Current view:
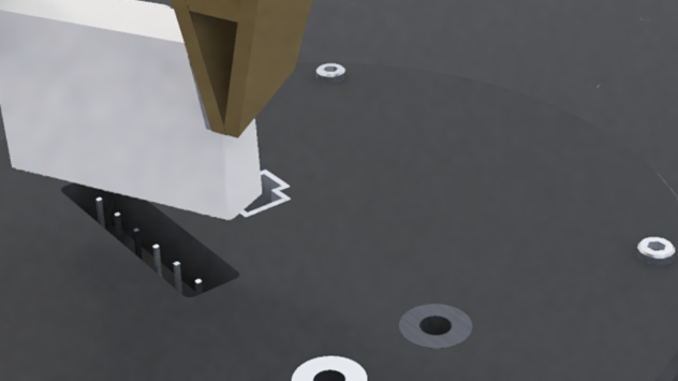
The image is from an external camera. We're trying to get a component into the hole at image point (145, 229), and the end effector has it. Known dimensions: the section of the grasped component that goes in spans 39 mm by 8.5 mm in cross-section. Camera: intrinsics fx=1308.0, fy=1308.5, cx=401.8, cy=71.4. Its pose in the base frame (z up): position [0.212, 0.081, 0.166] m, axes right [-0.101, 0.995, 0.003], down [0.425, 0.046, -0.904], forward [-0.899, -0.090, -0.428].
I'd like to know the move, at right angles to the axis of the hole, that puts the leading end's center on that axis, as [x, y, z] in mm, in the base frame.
[-6.5, -1.2, 0.0]
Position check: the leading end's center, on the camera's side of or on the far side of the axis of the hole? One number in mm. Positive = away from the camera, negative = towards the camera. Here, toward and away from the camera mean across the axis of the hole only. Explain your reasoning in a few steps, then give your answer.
Leading end at (133, 180), hole at (145, 229)
Gap along the axis ≈ 12.5 mm
Pushed straight in, it lands at (141, 253)
Its miss has a component of 23.1 px towards the camera
Scale that way ≈ 3.55 px/mm
Offset = 23.1 / 3.55 = 6.5 mm
=> -6.5
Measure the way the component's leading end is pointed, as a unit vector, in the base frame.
[0.00, 0.04, -1.00]
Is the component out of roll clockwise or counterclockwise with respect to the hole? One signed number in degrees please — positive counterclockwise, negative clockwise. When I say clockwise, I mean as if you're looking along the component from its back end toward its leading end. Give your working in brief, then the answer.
Across its leading end, its midline runs from (29, 155) to (248, 207)
Matched to the hole, that would run from (71, 135) to (206, 232)
So it's rolled about 24° counterclockwise
=> 24
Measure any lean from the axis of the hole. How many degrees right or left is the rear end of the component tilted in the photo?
2° left.
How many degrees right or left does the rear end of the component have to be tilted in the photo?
2° right.
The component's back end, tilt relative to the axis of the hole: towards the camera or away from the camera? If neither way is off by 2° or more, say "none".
none
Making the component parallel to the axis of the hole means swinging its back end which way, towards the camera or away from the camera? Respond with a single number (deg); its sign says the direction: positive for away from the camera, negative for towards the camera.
-1
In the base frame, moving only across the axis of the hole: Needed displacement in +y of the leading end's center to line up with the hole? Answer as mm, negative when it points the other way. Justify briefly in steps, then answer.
Move right ≈ 1.0 mm, along [-0.32, 0.95, 0.00]
Move away from the camera ≈ 6.5 mm, along [-0.95, -0.32, 0.00]
y: 1.0 × 0.95 + 6.5 × -0.32 = -1.1 mm
=> -1.1
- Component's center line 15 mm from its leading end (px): (120, 86)
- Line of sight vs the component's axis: 62°
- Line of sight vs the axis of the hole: 58°
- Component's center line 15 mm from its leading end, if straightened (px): (124, 86)
